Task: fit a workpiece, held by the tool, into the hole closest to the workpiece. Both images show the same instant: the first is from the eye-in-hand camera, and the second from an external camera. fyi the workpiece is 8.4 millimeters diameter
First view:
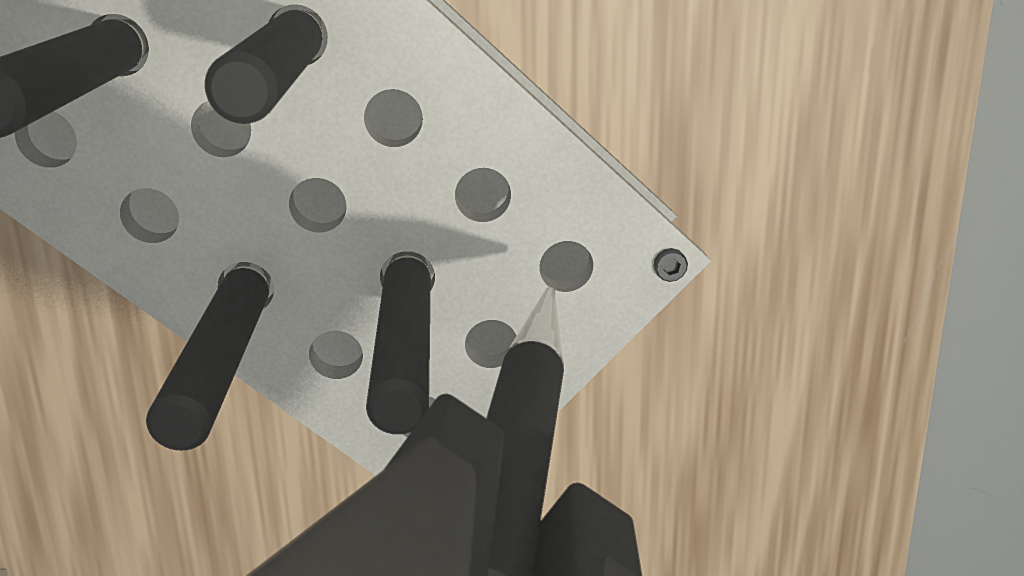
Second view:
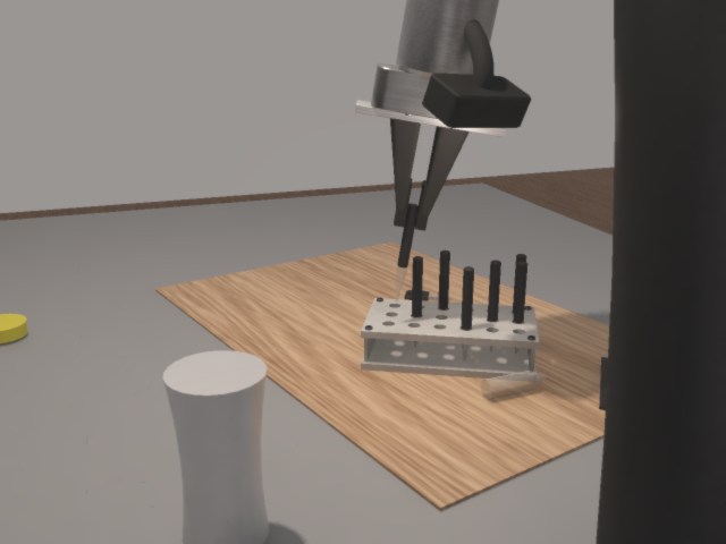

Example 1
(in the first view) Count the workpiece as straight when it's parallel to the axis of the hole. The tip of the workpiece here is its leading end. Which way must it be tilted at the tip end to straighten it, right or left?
left
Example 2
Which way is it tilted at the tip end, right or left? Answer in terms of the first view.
right
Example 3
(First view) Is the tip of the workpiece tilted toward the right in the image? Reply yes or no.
yes
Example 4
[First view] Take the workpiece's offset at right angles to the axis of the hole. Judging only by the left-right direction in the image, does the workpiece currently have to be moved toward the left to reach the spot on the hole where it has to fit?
No
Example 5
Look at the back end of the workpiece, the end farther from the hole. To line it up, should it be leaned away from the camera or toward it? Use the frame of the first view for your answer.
Away
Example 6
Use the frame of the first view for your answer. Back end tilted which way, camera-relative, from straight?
Toward the camera.
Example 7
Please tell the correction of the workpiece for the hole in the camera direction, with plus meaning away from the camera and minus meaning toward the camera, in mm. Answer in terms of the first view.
+4 mm
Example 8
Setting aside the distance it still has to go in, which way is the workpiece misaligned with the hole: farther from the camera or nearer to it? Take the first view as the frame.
Nearer
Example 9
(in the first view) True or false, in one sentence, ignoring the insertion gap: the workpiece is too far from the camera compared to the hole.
False, it is not too far from the camera.
